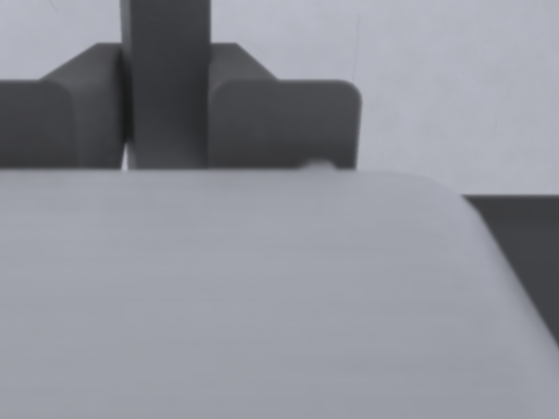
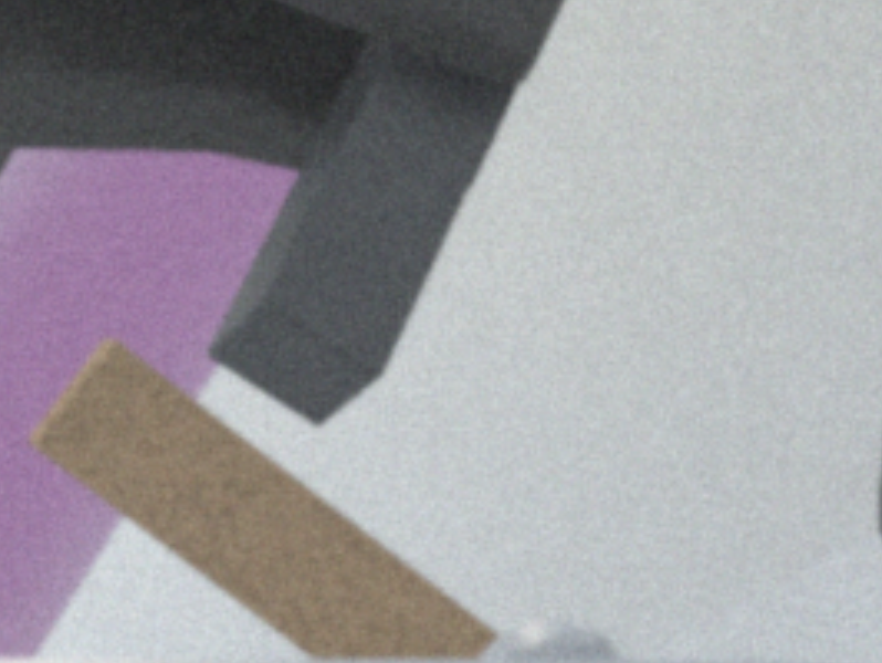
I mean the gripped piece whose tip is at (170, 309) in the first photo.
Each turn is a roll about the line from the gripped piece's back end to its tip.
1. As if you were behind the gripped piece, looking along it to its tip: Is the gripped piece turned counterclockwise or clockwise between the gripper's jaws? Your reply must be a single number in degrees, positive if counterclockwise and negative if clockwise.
13
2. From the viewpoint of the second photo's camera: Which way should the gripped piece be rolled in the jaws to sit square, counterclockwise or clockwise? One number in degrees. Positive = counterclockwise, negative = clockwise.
13
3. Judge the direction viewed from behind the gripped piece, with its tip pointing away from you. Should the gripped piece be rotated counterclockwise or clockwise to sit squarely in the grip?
clockwise
